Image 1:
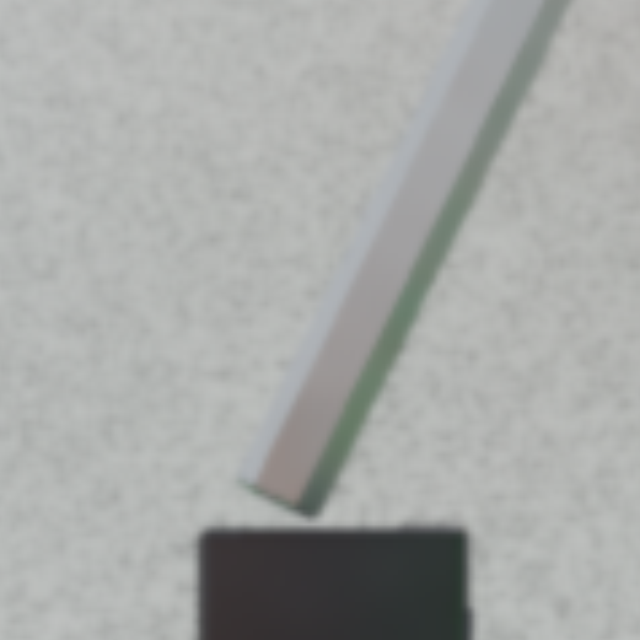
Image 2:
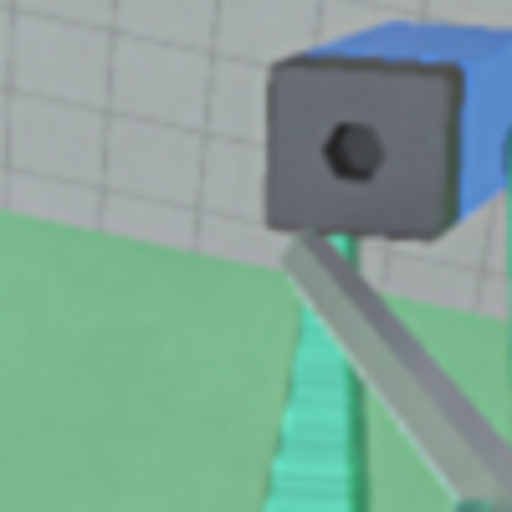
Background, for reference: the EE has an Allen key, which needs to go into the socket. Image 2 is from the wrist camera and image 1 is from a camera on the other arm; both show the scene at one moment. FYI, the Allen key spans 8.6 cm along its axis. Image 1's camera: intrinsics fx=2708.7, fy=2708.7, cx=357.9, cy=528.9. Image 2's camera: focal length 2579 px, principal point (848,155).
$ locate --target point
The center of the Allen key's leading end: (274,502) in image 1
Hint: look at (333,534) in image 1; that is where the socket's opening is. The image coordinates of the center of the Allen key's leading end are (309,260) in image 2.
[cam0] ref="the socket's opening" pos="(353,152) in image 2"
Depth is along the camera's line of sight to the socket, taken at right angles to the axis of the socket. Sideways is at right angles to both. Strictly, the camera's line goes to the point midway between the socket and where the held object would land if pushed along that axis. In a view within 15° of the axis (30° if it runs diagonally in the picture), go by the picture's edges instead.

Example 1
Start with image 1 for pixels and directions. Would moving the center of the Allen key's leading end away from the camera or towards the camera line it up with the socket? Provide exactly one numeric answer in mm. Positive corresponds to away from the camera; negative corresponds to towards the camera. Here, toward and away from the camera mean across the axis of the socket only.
8.2

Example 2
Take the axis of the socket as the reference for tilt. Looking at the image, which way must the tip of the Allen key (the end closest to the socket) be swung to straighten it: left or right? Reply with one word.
right

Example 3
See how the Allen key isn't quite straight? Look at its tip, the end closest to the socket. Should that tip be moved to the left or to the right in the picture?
Right

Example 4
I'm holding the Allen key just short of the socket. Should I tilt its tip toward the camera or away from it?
Toward the camera.

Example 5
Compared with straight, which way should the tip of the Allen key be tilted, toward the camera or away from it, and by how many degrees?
Toward the camera, 3°

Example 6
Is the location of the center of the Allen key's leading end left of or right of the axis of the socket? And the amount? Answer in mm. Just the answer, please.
Left, 3.0 mm

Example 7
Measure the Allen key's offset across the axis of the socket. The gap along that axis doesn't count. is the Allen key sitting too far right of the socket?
no
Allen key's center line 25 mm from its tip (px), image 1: (498,45)
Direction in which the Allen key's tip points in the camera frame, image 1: [-0.44, 0.90, -0.03]
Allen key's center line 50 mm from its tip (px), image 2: (472,461)
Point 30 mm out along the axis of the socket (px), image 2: (231,216)
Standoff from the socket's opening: 1.0 mm
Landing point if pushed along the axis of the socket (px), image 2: (312,257)
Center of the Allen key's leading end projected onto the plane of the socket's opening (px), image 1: (274,522)

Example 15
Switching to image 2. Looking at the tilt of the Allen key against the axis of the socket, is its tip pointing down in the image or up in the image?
Up
